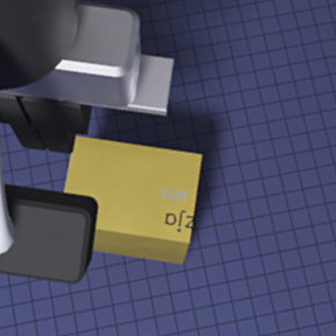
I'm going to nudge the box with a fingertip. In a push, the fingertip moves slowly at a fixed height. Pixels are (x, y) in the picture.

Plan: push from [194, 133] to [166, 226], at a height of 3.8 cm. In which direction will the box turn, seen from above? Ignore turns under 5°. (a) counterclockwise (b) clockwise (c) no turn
b

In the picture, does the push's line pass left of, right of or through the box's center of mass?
Right of it

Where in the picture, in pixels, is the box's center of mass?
[132, 205]

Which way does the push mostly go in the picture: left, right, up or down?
down
